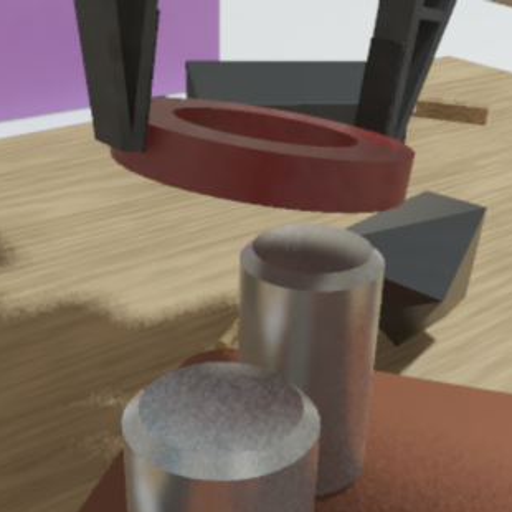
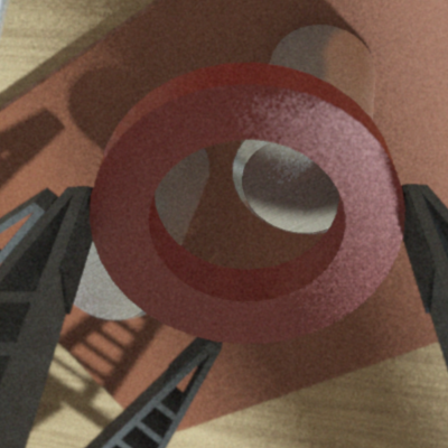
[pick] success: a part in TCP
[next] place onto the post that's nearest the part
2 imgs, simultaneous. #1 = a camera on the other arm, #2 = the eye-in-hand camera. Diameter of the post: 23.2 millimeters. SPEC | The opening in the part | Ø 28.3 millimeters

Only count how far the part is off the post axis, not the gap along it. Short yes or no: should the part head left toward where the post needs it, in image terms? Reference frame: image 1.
No
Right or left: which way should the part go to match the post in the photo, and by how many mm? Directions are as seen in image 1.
Right, 8.8 mm
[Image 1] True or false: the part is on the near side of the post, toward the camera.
False
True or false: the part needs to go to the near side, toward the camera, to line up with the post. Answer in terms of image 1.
True
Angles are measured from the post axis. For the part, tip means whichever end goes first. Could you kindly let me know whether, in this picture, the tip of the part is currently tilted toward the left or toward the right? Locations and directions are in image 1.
The tip is tilted toward the left.
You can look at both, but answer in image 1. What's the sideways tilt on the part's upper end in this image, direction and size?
Right, 7°
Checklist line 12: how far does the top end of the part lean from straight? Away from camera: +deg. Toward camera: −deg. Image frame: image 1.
9°
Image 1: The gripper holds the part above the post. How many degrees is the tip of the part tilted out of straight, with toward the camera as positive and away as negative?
+9°
